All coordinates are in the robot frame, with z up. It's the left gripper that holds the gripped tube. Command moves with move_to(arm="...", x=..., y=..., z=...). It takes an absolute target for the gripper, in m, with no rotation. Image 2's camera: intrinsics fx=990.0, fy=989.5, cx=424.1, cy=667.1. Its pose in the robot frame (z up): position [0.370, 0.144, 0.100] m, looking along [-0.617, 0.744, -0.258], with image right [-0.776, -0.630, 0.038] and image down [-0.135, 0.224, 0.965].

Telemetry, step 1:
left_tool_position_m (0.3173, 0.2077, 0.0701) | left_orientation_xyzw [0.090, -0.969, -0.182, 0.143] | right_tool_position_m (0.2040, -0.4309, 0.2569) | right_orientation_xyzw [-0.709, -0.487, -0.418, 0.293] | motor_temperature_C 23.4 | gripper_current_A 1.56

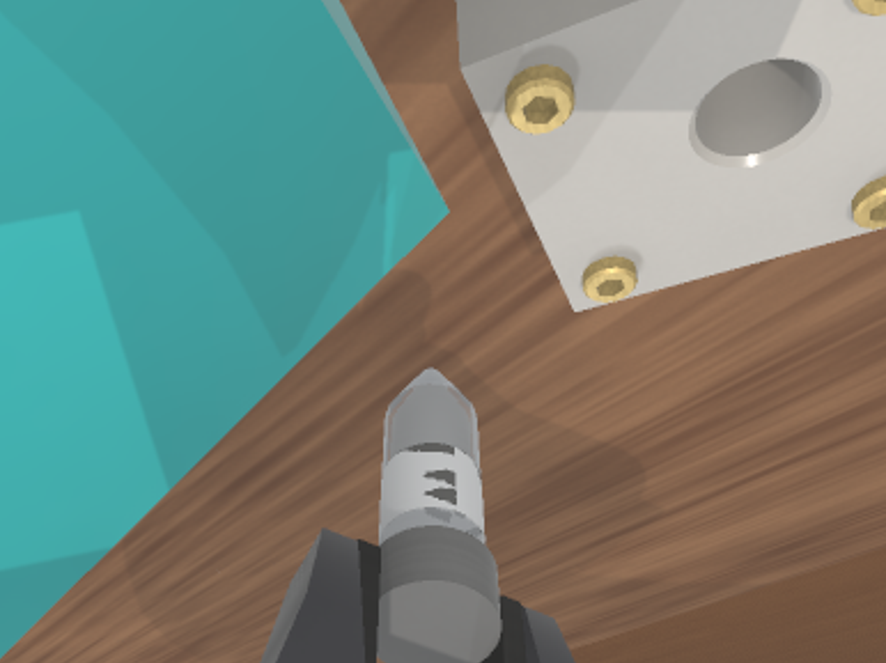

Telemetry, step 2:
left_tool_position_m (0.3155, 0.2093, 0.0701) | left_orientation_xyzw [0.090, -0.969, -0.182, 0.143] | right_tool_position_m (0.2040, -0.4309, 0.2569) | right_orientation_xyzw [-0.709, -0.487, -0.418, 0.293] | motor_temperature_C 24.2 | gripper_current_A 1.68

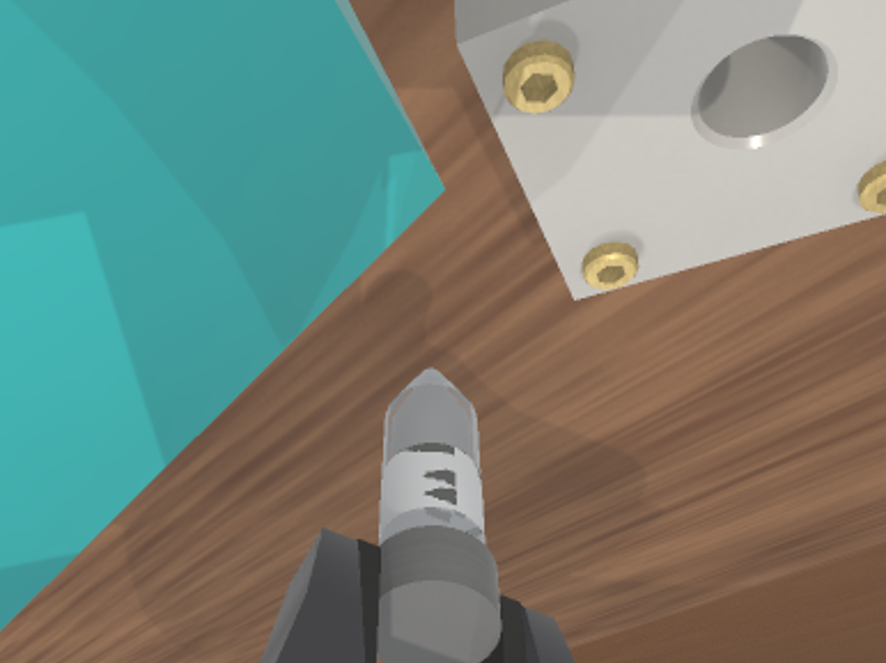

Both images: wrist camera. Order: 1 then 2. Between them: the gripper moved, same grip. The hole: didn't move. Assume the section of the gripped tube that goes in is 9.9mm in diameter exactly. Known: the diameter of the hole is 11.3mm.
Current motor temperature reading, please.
24.2 C

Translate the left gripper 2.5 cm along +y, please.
move_to(arm="left", x=0.3155, y=0.2343, z=0.0701)
